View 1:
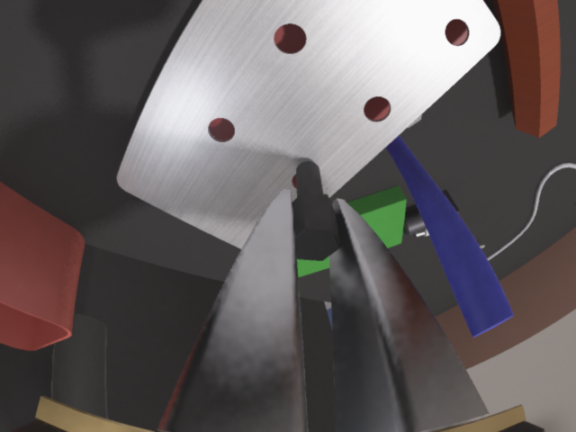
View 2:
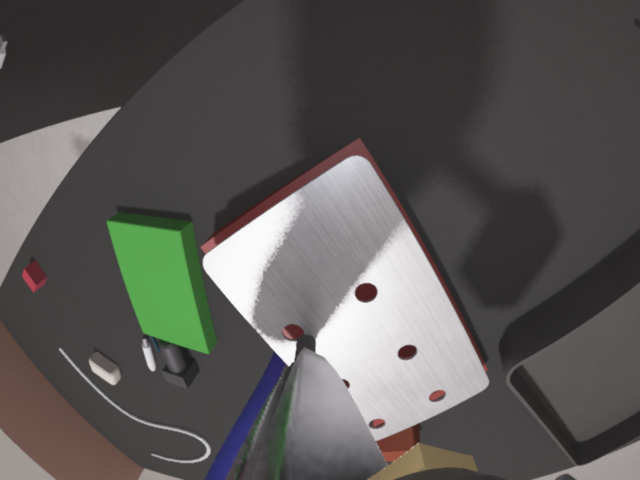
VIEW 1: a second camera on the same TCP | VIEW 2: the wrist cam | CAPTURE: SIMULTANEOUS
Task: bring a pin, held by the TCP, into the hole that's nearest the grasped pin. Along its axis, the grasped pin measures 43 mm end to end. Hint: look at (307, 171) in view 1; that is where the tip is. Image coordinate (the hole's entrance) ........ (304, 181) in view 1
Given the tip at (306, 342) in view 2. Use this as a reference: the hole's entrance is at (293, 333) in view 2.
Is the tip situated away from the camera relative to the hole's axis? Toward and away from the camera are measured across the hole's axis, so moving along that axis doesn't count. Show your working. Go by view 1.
View 1: tip at (307, 171), hole at (304, 181)
View 2: tip at (306, 342), hole at (293, 333)
Let g be the gap along the axis, d the offset away from view 1's camera, and s the offset to the right in view 1
s ≈ 1.9 mm
In view 1 it looks -4.3 mm out along the axis: 0.6 g + 0.8 d - 0.01 s = -4.3
In view 2 it looks 7.5 mm across the axis (right is positive): -1.0 d - 0.06 s = 7.5
Solving: g = 3.0 mm, d = -7.6 mm
Answer: no
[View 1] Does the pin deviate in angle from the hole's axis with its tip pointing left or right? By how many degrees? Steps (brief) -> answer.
Tip at (307, 171)
30 mm back along its center line: (312, 219)
If it were straight, that would be at (311, 219)
The difference has a component of 0.4 px right
At about 2.81 px/mm, that's 0.4 / 2.81 = 0.1 mm
Its rear end leans asin(0.1 / 30) = 0° that way
Answer: 0 degrees
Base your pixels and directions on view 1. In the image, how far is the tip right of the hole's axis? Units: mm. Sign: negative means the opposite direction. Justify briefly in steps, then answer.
Tip at (307, 171), hole at (304, 181)
Gap along the axis ≈ 3.1 mm
Pushed straight in, it lands at (307, 167)
Its miss has a component of 4.2 px right
Scale that way ≈ 2.23 px/mm
Offset = 4.2 / 2.23 = 1.9 mm
Answer: 1.9
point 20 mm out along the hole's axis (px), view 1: (306, 210)
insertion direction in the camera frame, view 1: [0.00, -0.69, 0.72]
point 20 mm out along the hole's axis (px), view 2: (289, 357)
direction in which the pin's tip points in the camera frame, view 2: [0.02, -0.34, 0.94]
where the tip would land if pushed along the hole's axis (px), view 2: (306, 338)
